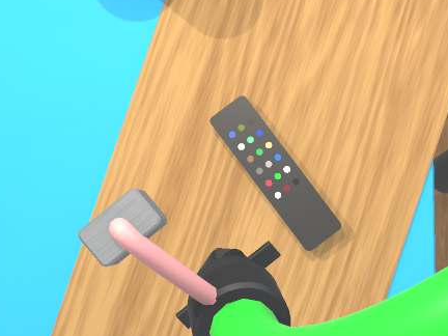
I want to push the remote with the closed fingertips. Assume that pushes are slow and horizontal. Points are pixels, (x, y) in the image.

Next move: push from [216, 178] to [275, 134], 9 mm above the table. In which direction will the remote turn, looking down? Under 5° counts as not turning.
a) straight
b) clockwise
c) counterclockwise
b
